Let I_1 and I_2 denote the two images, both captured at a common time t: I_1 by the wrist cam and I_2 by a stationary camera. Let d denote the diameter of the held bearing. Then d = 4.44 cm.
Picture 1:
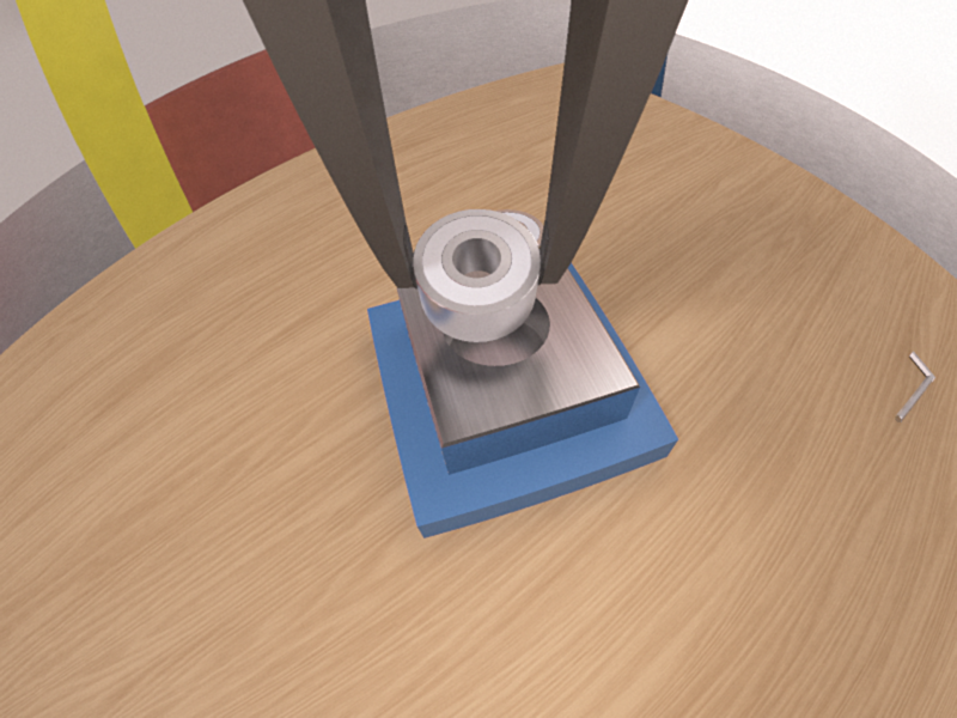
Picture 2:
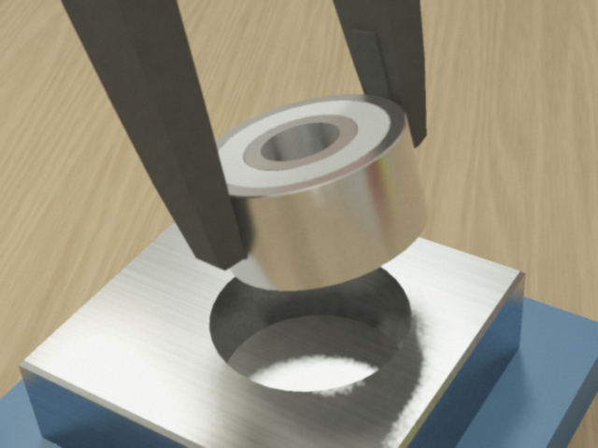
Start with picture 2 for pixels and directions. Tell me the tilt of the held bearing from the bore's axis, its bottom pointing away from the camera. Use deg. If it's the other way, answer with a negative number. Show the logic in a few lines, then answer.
If it were straight, the held bearing would be seen about 51° from end-on
It's seen about 62° from end-on
Its back end leans 62 - 51 = 11° further from the camera, so its bottom points nearer to the camera
Answer: -11

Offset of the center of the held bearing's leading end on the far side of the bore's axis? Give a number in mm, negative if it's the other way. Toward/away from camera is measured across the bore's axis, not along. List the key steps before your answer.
Picture 2: bottom at (326, 231), bore at (309, 314)
Picture 1: bottom at (477, 289), bore at (496, 322)
Let g be the gap along the axis, d the offset away from picture 2's camera, and s the offset to the right in picture 2
s ≈ 5.0 mm
In picture 2 it looks 17.5 mm out along the axis: 0.72 g + 0.69 d - 0.01 s = 17.5
In picture 1 it looks 12.8 mm out along the axis: 0.66 g - 0.59 d + 0.46 s = 12.8
Solving: g = 20.0 mm, d = 4.6 mm
Answer: 4.6
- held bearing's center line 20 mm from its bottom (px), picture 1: (476, 260)
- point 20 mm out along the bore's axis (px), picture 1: (495, 287)
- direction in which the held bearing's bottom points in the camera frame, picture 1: [0.01, 0.36, 0.93]
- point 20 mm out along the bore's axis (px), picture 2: (303, 246)
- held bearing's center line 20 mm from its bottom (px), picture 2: (302, 148)
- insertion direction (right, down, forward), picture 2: [0.07, 0.78, 0.63]
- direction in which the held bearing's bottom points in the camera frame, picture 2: [0.26, 0.85, 0.46]
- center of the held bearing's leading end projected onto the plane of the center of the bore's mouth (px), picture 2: (330, 299)
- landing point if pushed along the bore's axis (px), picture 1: (480, 323)
